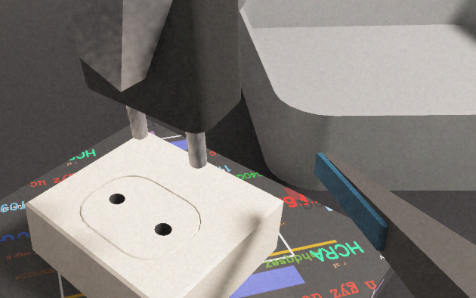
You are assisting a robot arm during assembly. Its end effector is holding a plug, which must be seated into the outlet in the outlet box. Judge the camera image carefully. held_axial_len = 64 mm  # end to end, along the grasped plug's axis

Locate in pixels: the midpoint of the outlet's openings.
(139, 213)

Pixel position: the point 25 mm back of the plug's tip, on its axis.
(156, 69)

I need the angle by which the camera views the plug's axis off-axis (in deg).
47 degrees

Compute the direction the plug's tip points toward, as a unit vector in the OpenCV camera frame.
[0.17, 0.79, 0.60]

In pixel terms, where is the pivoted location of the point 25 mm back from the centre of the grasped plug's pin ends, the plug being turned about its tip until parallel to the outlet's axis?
(168, 61)

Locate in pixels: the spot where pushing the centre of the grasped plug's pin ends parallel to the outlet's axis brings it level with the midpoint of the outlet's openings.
(167, 231)

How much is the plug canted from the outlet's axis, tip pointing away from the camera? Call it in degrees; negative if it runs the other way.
7

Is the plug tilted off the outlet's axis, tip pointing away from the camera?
Yes

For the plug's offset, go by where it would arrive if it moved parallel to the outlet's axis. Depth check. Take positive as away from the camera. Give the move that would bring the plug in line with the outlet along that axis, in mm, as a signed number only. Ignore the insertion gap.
+7.1

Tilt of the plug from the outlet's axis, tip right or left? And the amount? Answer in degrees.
Right, 7 degrees

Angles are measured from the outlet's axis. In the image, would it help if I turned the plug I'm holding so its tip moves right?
No
